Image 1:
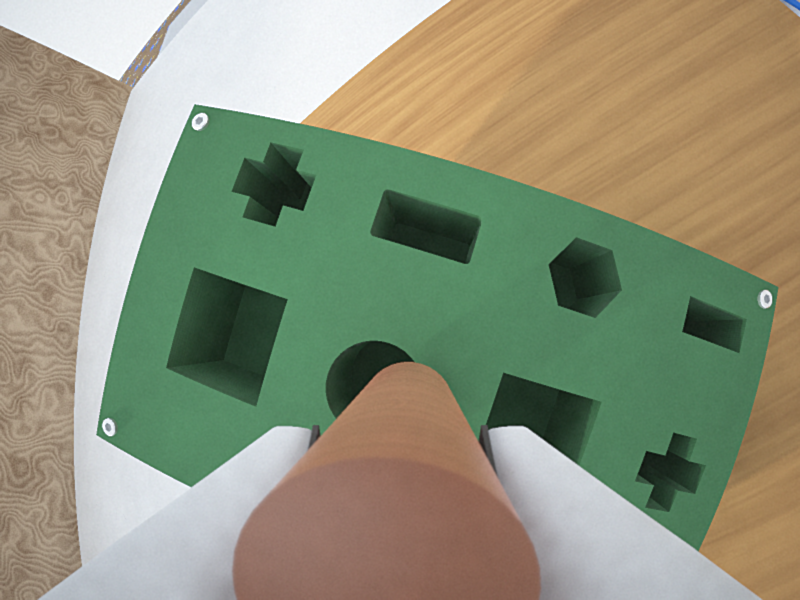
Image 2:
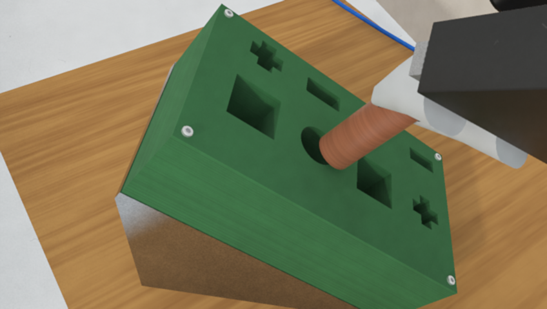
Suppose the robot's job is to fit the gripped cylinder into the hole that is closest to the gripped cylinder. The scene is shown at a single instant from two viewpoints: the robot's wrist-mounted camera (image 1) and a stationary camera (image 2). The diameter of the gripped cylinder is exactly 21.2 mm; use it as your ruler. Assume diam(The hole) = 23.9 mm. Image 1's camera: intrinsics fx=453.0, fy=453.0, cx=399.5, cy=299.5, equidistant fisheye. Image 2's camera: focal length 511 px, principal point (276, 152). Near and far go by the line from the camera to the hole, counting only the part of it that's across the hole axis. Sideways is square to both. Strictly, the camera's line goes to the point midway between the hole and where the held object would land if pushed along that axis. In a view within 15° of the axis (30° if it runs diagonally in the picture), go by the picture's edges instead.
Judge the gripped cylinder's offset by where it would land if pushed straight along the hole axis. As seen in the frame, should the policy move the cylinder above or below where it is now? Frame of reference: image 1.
Above
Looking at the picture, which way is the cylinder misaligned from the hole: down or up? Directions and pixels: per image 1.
Down
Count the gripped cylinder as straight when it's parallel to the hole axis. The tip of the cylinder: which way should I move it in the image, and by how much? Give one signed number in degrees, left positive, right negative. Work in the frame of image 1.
-2°
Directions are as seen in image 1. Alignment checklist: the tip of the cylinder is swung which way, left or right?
left
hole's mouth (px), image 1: (374, 390)
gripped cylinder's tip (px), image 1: (408, 406)
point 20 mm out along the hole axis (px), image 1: (361, 403)
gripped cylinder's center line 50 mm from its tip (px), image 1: (399, 473)
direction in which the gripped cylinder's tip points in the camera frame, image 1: [0.04, 0.06, 1.00]
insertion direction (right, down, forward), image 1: [0.07, 0.06, 1.00]
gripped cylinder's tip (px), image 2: (334, 152)
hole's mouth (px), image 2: (318, 145)
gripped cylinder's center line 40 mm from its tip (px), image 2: (389, 113)
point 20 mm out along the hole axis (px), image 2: (343, 126)
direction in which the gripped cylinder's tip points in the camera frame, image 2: [-0.61, 0.48, 0.63]
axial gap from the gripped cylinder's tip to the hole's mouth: 2.4 mm
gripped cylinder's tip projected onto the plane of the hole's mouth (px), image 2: (331, 154)
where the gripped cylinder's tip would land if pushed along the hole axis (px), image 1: (408, 405)
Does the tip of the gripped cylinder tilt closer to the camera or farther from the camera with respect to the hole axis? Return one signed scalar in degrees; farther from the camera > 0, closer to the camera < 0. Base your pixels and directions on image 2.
-1
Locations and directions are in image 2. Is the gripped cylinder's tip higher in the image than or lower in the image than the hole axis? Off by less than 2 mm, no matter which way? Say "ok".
lower
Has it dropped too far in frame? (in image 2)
Yes
